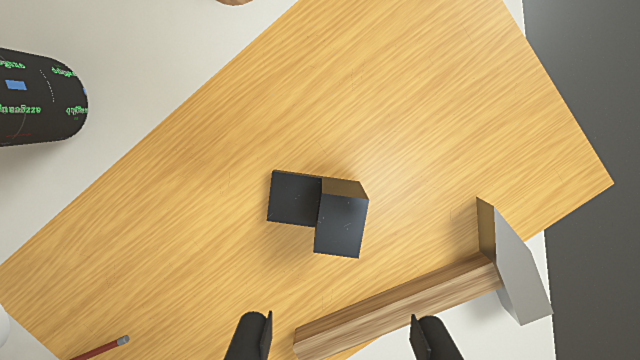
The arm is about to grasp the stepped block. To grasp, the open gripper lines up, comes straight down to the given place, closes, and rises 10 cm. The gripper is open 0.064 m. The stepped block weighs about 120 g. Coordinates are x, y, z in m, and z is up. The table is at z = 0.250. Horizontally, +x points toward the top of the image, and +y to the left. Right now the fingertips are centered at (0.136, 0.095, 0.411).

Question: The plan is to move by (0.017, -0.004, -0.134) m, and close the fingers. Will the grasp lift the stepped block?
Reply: Yes.
